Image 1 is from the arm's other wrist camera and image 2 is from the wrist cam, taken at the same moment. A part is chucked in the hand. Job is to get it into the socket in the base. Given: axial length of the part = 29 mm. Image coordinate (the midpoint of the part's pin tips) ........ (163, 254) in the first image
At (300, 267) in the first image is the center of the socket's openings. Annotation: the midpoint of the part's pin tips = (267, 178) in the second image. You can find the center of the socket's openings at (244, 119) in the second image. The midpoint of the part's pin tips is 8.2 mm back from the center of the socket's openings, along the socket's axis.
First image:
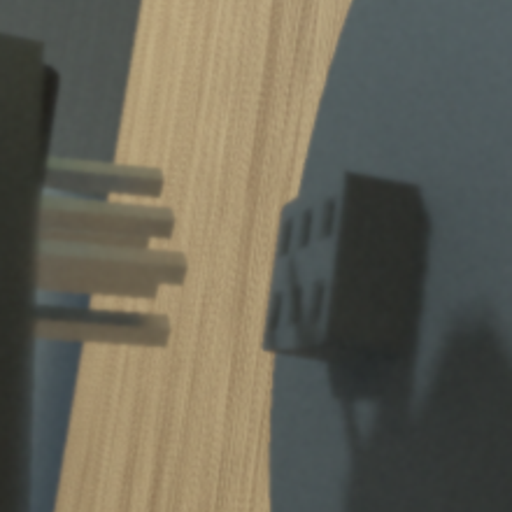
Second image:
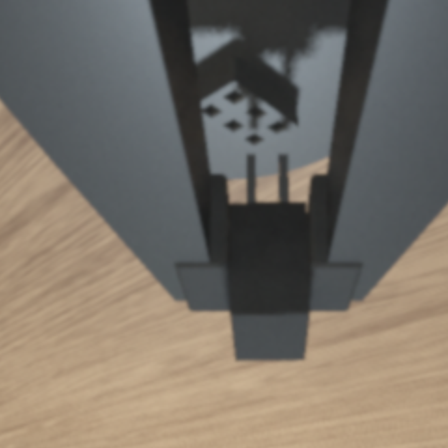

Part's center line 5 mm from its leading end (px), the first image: (92, 247)
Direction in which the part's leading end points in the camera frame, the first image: [0.97, 0.11, 0.22]
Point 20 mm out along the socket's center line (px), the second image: (243, 233)
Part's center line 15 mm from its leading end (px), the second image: (268, 256)
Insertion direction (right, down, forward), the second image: [0.00, -0.97, 0.23]
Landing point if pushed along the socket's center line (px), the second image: (267, 134)
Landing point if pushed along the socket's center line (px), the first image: (279, 275)

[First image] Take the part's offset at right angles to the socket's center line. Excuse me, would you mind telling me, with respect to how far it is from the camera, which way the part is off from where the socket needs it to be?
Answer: Too far from the camera

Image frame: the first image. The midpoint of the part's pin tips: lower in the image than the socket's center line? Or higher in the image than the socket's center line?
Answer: Lower

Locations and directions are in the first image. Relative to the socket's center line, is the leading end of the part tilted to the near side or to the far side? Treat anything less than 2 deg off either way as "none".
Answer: Far side

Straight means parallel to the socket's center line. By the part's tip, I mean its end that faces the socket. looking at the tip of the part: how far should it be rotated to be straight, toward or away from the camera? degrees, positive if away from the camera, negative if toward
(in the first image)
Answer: -6°

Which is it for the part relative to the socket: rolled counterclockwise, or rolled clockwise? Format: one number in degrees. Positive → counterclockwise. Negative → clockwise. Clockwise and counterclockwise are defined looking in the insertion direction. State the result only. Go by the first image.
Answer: -41
